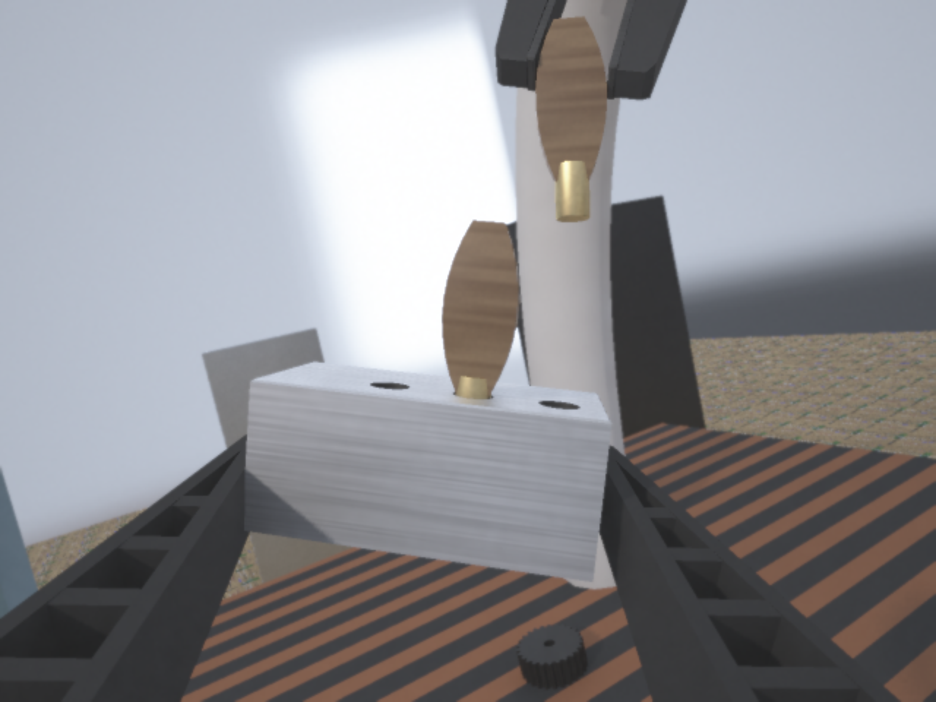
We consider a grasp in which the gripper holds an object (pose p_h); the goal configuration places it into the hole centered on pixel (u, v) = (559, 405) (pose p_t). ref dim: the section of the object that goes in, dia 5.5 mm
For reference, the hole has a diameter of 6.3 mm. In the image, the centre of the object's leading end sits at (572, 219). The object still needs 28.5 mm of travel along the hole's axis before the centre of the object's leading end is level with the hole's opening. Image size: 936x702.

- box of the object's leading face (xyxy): [555, 215, 590, 222]
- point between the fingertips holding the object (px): (570, 79)
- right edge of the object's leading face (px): (590, 218)
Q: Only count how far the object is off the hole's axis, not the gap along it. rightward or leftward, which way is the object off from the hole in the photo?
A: leftward
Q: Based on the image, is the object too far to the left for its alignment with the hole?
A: Yes
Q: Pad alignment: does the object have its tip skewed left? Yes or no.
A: no
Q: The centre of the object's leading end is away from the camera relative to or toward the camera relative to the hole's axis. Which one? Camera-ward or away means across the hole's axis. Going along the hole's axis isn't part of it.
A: away
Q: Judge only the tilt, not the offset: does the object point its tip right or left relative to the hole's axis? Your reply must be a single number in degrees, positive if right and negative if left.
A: 7
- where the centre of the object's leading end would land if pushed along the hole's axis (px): (554, 393)
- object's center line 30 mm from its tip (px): (568, 31)
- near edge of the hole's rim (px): (558, 408)
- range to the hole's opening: 9.4 cm
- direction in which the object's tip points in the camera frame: [0.02, 1.00, 0.01]
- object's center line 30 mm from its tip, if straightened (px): (594, 23)
